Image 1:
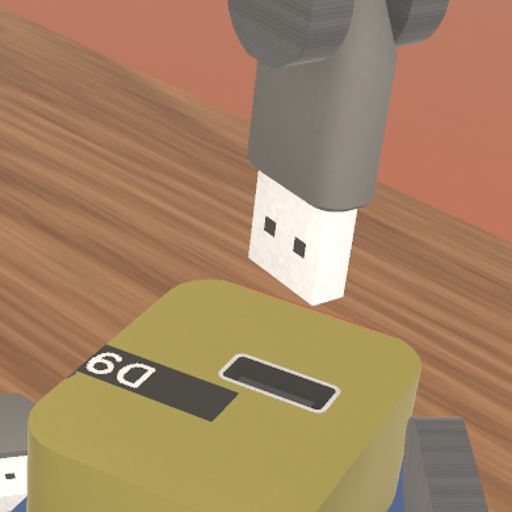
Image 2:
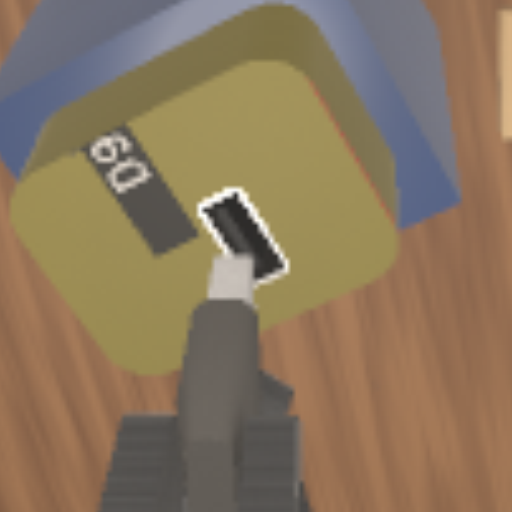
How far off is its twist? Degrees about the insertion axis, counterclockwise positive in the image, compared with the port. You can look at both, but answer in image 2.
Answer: -28
